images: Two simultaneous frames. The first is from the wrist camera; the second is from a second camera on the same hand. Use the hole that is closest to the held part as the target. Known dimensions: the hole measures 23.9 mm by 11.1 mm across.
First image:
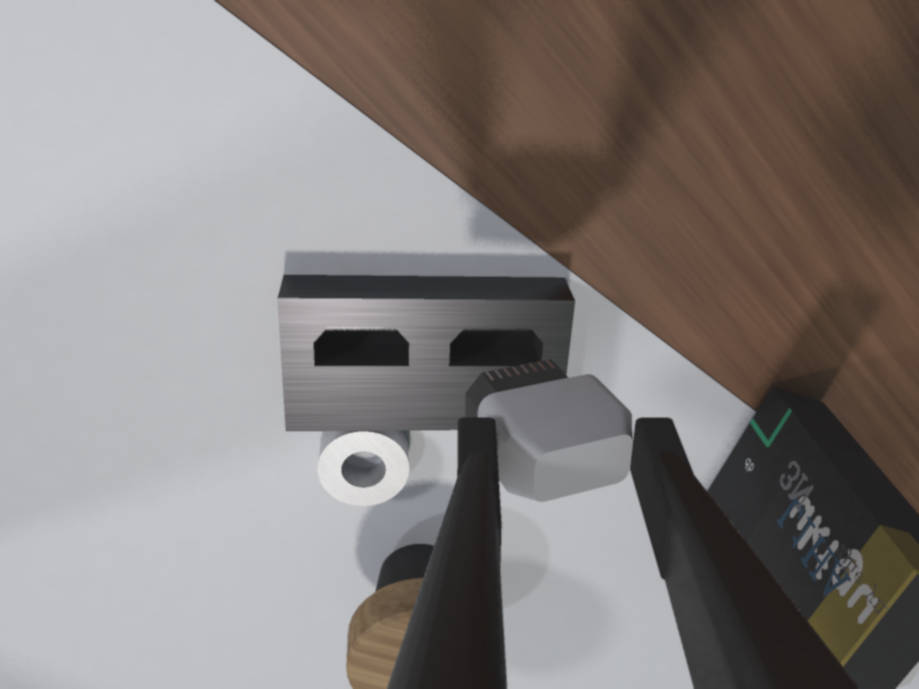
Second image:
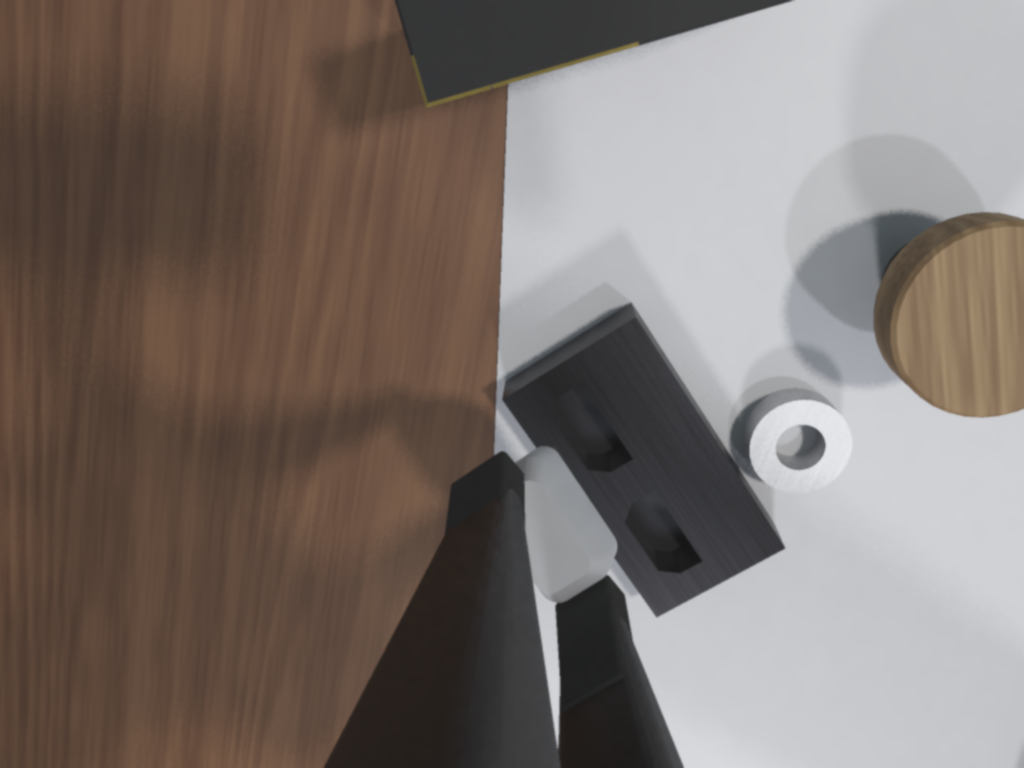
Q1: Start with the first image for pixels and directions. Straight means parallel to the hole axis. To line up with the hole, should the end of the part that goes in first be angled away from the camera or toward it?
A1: away
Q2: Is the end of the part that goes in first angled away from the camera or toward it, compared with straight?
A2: toward
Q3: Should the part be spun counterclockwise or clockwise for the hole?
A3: Clockwise
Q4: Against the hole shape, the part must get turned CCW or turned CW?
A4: CW
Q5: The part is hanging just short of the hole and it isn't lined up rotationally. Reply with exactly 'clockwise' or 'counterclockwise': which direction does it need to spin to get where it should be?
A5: clockwise
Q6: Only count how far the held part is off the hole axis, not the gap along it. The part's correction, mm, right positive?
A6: -2.0 mm
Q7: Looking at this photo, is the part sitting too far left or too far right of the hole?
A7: It's sitting too far right.
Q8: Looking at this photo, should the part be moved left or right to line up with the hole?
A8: It should be moved left.
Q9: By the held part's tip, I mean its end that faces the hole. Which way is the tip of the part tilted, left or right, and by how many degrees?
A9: Left, 16 degrees
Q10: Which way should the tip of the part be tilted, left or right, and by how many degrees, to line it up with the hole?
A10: Right, 16 degrees
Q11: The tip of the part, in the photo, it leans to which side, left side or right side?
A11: left
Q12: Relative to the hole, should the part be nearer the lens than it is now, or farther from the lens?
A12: Farther
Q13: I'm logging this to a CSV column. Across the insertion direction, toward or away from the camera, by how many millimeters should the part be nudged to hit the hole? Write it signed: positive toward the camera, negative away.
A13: -6.9
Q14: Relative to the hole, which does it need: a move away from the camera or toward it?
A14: away
